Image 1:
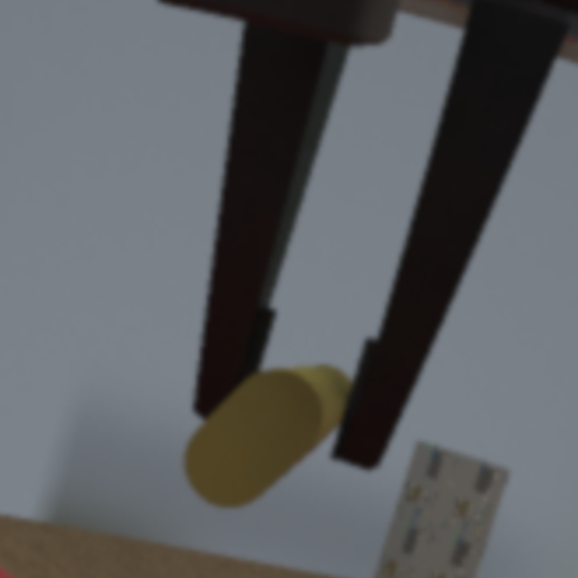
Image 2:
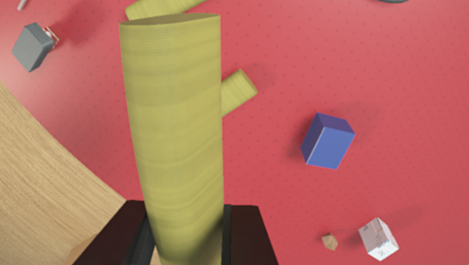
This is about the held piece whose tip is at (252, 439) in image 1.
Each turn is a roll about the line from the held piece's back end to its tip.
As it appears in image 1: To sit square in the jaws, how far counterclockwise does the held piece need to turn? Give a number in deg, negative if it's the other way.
+28.3
